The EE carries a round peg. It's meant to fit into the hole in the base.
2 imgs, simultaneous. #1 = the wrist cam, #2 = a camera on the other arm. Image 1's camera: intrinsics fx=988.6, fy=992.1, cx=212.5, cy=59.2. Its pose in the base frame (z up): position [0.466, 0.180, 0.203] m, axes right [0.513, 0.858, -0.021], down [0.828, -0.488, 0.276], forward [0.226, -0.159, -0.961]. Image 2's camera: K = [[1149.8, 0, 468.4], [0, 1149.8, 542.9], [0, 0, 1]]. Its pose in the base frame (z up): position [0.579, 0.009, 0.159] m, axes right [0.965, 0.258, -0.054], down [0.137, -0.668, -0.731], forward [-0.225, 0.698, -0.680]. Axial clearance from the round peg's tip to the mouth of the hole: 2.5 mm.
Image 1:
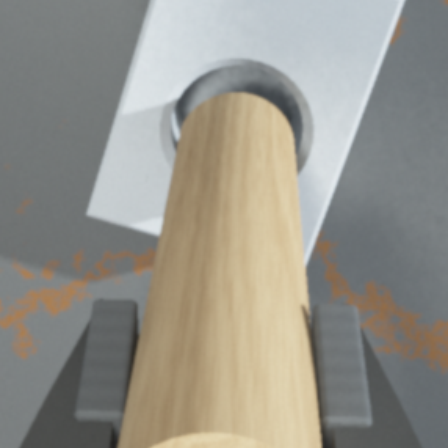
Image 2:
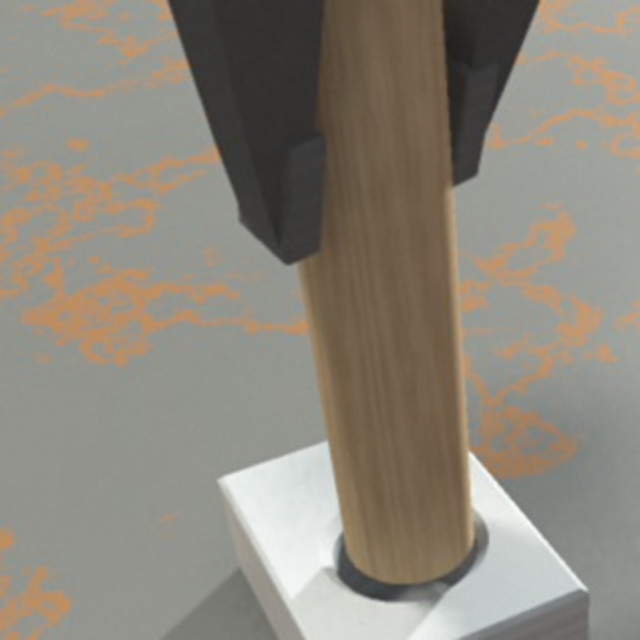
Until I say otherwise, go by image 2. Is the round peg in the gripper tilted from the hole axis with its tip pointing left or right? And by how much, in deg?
0°
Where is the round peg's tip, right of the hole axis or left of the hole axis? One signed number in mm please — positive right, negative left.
1.1
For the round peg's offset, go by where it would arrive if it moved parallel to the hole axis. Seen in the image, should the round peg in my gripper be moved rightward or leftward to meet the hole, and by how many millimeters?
Leftward, 1.1 mm
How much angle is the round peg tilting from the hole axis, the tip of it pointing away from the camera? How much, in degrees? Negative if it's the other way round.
2
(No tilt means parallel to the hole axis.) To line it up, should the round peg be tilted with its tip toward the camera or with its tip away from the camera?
Tilt it 2° with its tip toward the camera.
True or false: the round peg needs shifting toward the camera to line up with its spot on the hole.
False
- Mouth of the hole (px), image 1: x=236, y=132
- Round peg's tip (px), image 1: x=235, y=147
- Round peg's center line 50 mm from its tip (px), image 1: x=228, y=285
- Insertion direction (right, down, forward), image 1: [0.02, -0.28, 0.96]
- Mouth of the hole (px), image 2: x=403, y=541
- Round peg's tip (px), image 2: x=409, y=536
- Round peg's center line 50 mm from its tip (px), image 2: x=380, y=286
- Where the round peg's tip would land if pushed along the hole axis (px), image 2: x=410, y=547
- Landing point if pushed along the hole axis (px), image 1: x=235, y=142
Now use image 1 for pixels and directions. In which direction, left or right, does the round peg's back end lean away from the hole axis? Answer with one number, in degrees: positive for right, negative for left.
-1
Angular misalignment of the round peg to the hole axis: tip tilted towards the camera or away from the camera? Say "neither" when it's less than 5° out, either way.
neither
